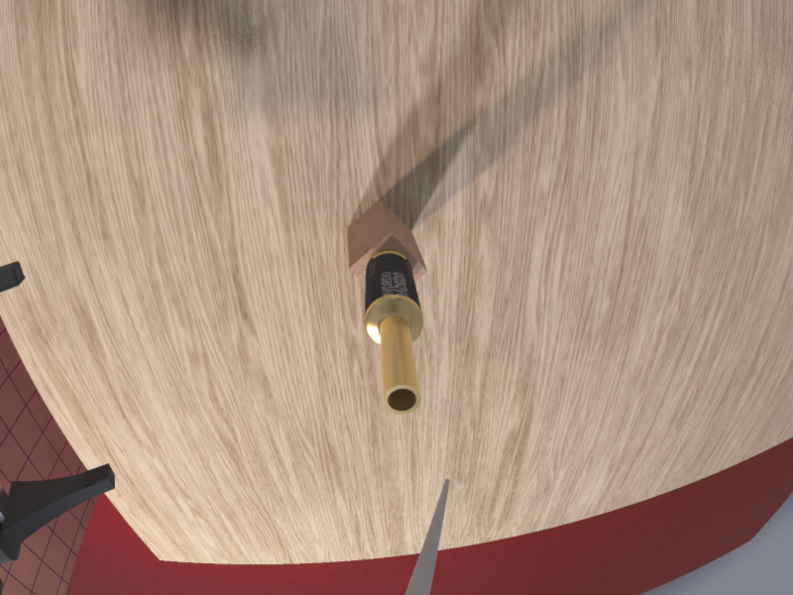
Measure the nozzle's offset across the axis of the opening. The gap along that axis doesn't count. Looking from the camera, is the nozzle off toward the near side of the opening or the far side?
Far side
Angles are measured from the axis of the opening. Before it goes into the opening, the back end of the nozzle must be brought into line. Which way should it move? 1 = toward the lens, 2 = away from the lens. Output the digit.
2
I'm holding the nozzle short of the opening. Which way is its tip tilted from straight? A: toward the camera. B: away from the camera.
B
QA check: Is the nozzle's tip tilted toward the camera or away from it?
The tip is tilted 3° away from the camera.
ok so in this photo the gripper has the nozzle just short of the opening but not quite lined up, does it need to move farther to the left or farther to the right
farther to the left
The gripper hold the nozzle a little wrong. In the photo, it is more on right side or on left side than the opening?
Right side
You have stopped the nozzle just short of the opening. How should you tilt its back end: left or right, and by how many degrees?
Right, 18°
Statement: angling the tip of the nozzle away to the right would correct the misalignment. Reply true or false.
false
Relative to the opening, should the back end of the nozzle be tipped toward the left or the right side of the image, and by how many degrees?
Toward the right side, 18 degrees
